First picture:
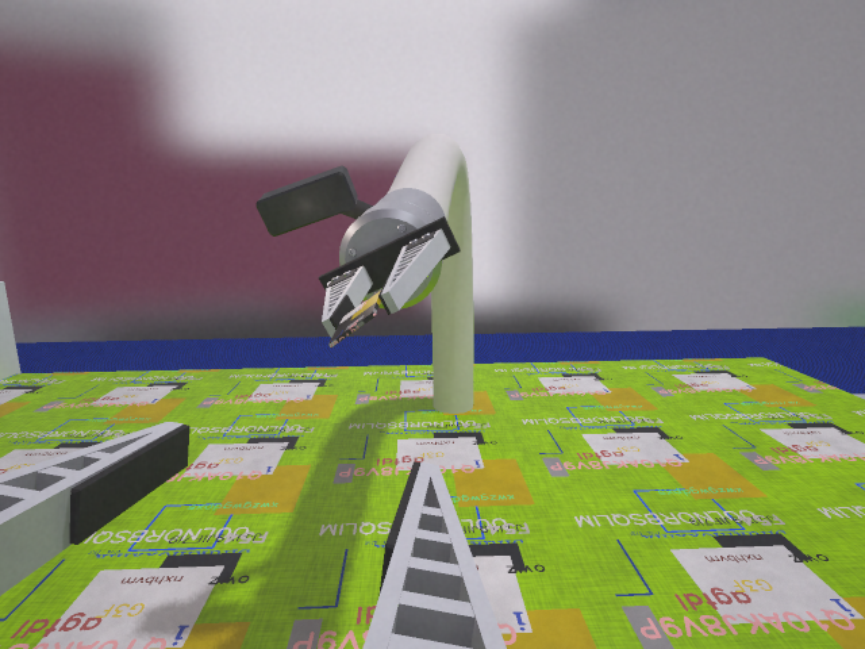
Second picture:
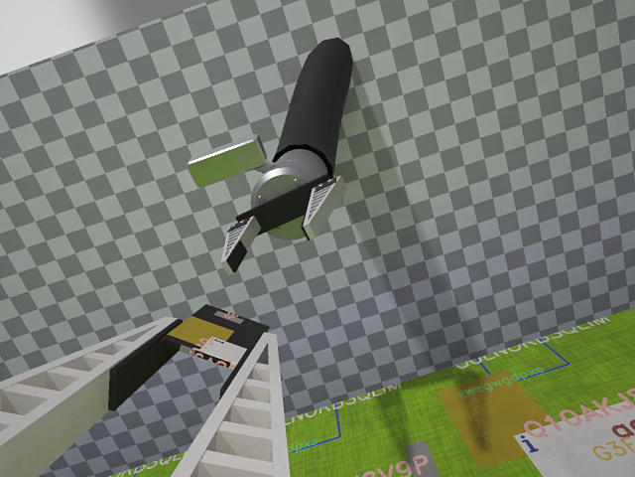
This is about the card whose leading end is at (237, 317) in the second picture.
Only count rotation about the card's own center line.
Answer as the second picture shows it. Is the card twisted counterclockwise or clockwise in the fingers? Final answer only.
Clockwise
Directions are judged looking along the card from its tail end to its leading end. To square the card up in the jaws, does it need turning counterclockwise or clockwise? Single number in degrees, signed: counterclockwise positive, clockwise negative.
+11
